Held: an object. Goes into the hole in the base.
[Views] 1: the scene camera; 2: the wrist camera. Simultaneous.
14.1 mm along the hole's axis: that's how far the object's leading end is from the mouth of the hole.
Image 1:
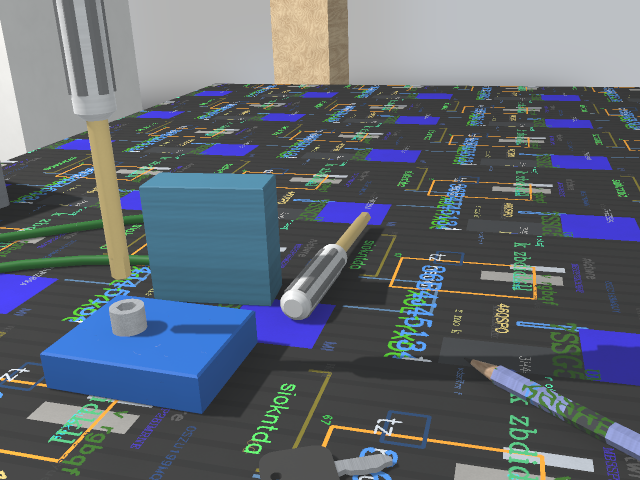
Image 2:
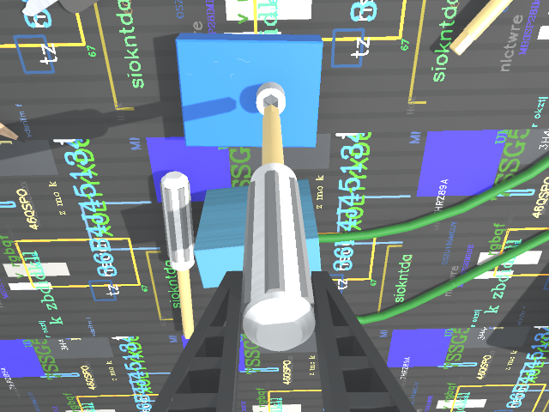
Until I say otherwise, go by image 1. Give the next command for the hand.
It's lined up and straight, so guide it straight in.
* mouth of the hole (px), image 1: [126, 306]
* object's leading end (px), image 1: [121, 276]
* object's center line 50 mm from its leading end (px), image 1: [103, 162]
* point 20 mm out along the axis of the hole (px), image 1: [119, 263]
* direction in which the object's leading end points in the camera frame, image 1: [0.03, 0.93, 0.37]
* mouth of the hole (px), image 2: [270, 102]
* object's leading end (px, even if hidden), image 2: [271, 112]
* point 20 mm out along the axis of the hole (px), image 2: [271, 116]
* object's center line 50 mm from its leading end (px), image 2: [272, 158]
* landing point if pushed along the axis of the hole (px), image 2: [270, 102]
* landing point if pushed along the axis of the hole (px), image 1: [126, 306]
